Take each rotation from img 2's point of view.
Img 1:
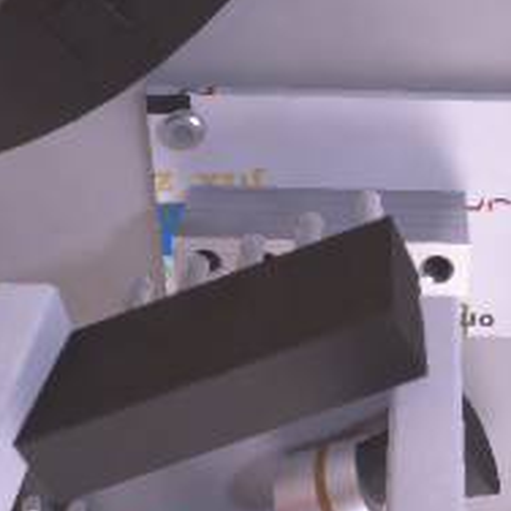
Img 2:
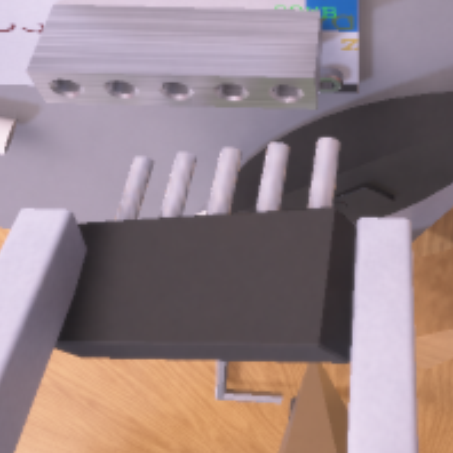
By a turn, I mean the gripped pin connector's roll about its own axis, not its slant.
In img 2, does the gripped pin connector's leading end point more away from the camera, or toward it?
Away
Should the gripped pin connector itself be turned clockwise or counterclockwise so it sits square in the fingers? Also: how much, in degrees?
23° clockwise
